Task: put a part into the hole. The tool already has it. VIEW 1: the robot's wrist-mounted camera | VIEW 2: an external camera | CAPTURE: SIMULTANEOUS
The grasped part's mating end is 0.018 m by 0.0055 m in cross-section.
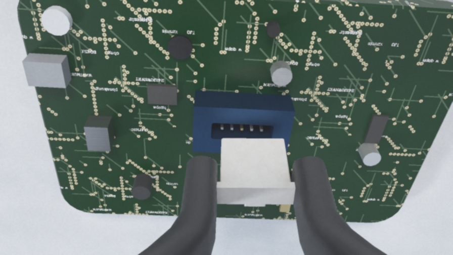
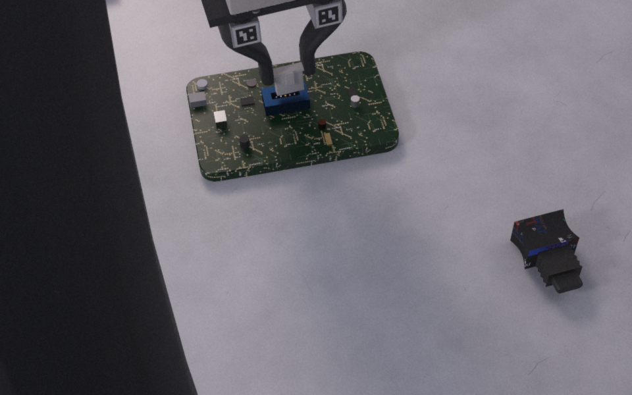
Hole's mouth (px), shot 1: (242, 132)
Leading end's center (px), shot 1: (252, 145)
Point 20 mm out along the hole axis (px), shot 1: (245, 178)
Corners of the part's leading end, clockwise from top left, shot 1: (221, 137), (284, 137), (282, 152), (221, 152)
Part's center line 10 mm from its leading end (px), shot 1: (253, 168)
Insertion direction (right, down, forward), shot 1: [-0.02, -0.59, 0.81]
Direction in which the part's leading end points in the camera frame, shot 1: [0.01, -0.61, 0.79]
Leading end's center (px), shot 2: (289, 90)
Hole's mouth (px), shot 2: (285, 93)
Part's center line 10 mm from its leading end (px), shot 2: (288, 79)
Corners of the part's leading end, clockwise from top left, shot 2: (275, 90), (302, 83), (304, 89), (277, 96)
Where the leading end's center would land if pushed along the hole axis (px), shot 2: (290, 94)
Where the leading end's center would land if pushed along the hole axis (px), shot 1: (251, 136)
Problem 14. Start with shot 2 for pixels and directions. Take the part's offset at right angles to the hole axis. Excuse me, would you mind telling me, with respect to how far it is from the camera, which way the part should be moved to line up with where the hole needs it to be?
Farther from the camera
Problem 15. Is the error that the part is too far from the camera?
No
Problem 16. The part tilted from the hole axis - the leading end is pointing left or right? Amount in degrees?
Right, 1°
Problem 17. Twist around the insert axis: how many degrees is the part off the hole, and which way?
4°, counterclockwise
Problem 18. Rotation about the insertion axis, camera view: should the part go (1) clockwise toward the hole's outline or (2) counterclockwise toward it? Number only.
1
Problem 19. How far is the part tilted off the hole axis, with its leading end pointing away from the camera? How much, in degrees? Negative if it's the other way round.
2
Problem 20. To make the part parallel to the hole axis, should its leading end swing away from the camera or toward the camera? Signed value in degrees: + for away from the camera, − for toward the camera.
-2
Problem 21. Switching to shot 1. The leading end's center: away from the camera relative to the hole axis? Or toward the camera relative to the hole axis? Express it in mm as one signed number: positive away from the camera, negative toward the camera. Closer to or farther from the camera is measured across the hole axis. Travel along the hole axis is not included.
1.8
